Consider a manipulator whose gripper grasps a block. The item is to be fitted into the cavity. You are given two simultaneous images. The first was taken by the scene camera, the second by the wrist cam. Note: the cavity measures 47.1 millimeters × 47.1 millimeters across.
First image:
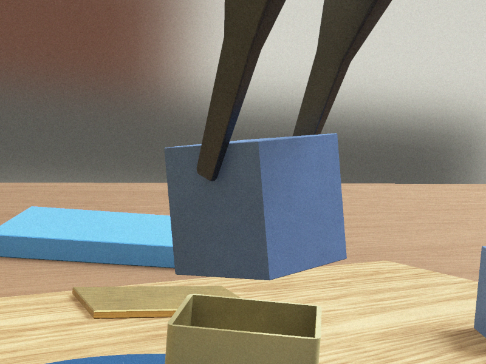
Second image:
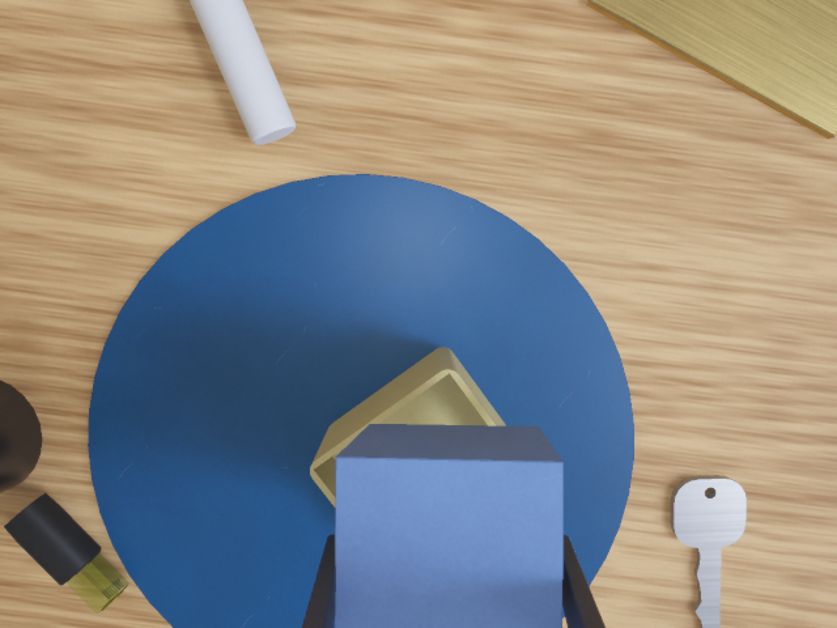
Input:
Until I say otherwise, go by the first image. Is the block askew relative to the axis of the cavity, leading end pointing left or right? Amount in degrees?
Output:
right, 9 degrees

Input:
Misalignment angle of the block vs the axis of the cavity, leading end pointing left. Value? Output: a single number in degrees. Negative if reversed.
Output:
-9
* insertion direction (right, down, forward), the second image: [0.00, -0.14, 0.99]

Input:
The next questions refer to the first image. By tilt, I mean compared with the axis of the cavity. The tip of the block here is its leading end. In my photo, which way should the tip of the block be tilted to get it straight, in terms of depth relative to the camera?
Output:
Away from the camera

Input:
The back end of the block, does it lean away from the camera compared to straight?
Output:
Yes

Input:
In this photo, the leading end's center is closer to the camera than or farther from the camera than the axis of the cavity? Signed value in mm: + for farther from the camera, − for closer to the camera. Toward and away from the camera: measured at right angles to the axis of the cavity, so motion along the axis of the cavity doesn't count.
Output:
4.7

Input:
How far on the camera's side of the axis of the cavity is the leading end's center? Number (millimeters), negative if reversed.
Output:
-4.7
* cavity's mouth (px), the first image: (249, 314)

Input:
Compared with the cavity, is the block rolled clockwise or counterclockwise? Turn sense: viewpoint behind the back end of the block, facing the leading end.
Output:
clockwise

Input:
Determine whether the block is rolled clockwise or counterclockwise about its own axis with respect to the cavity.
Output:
clockwise
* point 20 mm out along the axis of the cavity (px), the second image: (431, 517)
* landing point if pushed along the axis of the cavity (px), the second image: (450, 485)
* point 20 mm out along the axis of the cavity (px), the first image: (253, 258)
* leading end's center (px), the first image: (261, 266)
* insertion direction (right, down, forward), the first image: [-0.07, 0.99, 0.09]
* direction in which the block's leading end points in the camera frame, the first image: [0.08, 0.99, 0.06]
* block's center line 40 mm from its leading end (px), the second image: (448, 564)
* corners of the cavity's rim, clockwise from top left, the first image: (193, 294), (316, 306), (315, 337), (172, 324)
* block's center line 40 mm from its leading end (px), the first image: (252, 154)
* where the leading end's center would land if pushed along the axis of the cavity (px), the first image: (258, 312)
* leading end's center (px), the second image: (453, 509)
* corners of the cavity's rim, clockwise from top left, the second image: (313, 469), (449, 373), (546, 505), (411, 596)
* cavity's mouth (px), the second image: (430, 487)

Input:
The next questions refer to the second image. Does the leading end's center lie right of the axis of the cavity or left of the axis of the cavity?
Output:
right

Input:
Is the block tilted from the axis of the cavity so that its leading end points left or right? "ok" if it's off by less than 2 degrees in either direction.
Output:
right

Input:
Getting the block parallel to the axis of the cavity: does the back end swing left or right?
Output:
right
